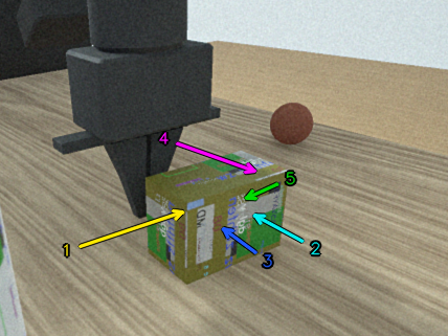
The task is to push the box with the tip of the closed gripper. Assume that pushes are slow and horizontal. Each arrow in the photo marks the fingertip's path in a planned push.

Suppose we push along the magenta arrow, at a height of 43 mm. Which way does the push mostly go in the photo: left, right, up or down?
right

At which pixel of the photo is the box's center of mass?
[215, 213]

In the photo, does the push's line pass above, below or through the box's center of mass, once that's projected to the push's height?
Above it

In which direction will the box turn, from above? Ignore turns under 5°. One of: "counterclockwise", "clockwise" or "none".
clockwise
